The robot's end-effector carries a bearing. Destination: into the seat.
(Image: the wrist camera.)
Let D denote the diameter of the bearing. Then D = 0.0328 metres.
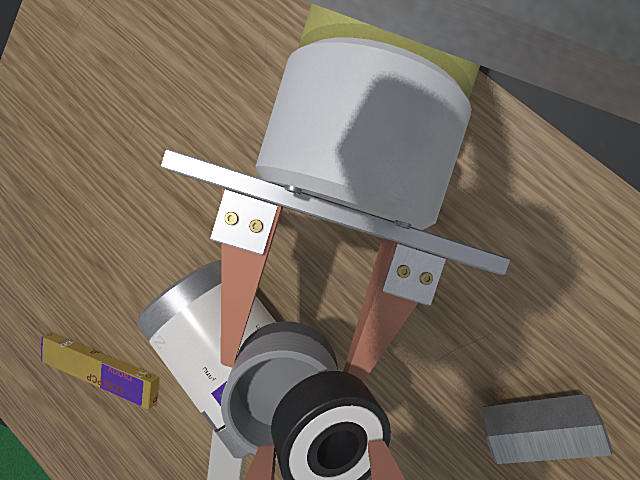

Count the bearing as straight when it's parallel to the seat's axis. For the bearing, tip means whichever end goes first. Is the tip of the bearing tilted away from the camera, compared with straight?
No
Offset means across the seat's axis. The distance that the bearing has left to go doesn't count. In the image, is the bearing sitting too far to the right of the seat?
Yes
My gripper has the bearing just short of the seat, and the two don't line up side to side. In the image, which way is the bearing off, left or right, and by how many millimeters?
Right, 13.1 mm
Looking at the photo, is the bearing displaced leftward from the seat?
No
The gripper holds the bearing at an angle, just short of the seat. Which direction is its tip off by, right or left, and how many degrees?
Left, 16 degrees
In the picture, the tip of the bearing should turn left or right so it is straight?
right
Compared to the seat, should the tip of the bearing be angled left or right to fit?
Right.
